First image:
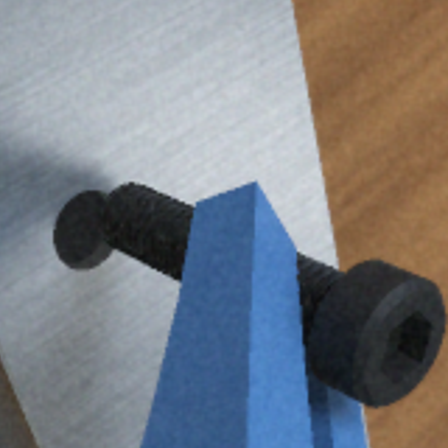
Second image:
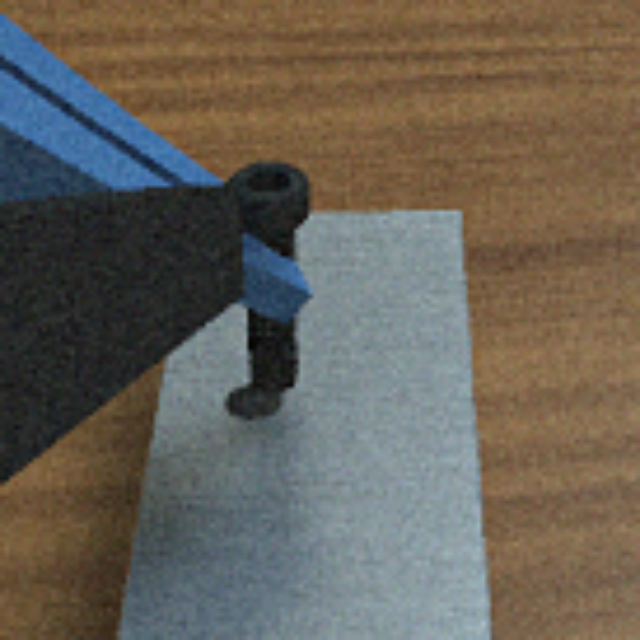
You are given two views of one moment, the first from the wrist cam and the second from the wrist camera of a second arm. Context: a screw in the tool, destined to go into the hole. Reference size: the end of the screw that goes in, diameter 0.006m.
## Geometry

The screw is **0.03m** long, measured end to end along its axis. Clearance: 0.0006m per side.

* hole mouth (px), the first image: (88, 230)
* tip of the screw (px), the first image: (124, 215)
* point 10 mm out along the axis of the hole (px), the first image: (159, 263)
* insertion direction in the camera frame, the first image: [-0.61, -0.36, 0.71]
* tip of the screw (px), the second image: (274, 379)
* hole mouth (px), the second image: (254, 401)
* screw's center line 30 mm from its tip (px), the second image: (268, 182)
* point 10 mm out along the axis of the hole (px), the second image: (250, 336)
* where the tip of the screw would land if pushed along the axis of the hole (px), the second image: (274, 395)
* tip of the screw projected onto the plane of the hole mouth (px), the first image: (107, 207)

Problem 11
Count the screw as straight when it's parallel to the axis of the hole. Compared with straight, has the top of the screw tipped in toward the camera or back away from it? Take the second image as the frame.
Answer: It has tipped 3 degrees in toward the camera.

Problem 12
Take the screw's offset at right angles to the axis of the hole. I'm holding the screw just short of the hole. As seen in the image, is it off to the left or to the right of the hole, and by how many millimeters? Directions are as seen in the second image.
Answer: To the right, 2.5 mm

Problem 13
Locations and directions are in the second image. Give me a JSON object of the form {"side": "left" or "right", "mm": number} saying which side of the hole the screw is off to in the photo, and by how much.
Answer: {"side": "right", "mm": 2.5}

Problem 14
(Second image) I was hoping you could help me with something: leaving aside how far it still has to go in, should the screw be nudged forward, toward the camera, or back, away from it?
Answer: forward

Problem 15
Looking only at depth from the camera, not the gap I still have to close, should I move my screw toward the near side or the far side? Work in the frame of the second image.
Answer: Toward the near side.

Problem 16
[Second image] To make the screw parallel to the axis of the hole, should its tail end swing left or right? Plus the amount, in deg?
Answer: left, 1°
